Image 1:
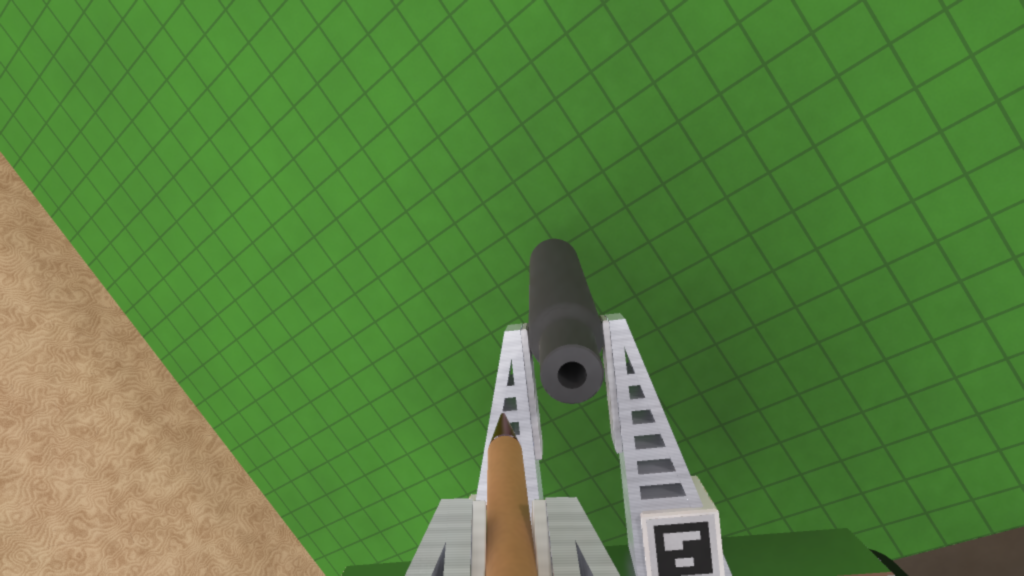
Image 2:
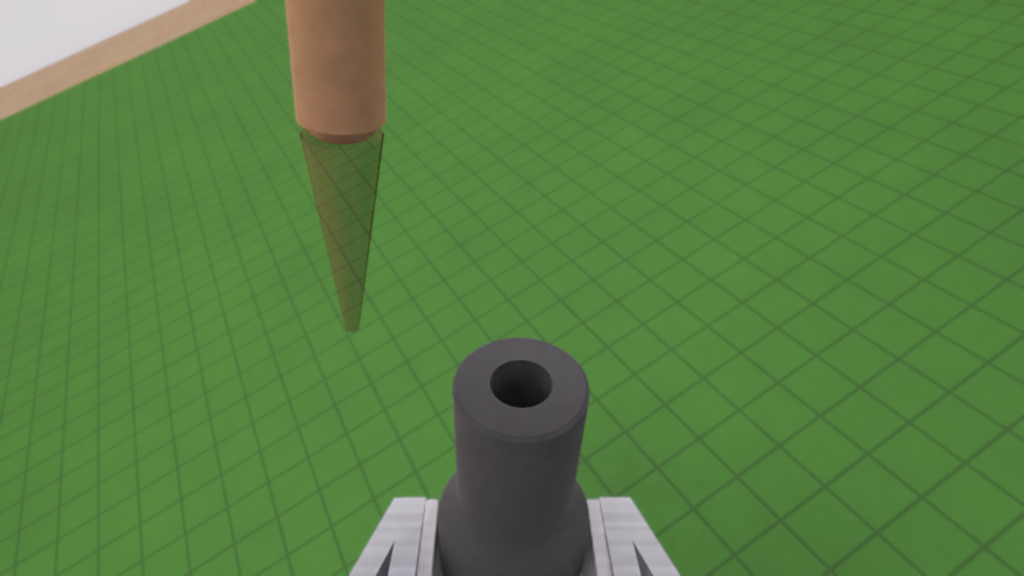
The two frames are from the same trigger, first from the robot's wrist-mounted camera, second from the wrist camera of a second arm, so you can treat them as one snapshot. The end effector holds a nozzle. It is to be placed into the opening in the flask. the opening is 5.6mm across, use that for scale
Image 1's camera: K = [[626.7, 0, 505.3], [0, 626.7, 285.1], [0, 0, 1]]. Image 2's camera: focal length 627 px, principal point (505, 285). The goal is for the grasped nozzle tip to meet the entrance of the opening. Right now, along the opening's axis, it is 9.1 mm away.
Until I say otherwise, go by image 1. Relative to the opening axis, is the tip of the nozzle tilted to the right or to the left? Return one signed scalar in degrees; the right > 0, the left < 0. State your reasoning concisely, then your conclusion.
Tip at (502, 415)
30 mm back along its center line: (507, 492)
If it were straight, that would be at (492, 514)
The difference has a component of 14.9 px to the right
At about 7.43 px/mm, that's 14.9 / 7.43 = 2.0 mm
Its tail end leans asin(2.0 / 30) = 4° that way, so its tip points to the left
Answer: -4
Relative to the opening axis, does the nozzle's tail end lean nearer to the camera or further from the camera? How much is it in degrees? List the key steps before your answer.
If it were straight, the nozzle would be seen about 26° from end-on
It's seen about 20° from end-on
Its tail end leans 26 - 20 = 6° nearer to the camera, so its tip points further from the camera
Answer: 6 degrees nearer
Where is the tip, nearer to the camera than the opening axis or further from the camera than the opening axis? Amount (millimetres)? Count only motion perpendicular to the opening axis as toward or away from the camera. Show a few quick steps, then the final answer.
Image 1: tip at (502, 415), opening at (572, 375)
Image 2: tip at (352, 328), opening at (521, 383)
Let g be the gap along the axis, d the offset away from image 1's camera, and s the offset to the right in image 1
s ≈ -13.1 mm
In image 1 it looks 5.3 mm out along the axis: 0.38 g + 0.91 d + 0.13 s = 5.3
In image 2 it looks 3.3 mm out along the axis: 0.66 g - 0.75 d - 0.02 s = 3.3
Solving: g = 9.1 mm, d = 3.9 mm
Answer: 3.9 mm further
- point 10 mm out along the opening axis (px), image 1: (575, 396)
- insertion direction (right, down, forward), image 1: [0.04, -0.25, 0.97]
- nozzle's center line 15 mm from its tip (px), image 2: (343, 142)
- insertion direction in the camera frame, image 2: [-0.02, 0.77, 0.64]
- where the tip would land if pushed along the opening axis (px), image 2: (366, 404)
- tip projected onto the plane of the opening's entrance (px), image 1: (505, 394)
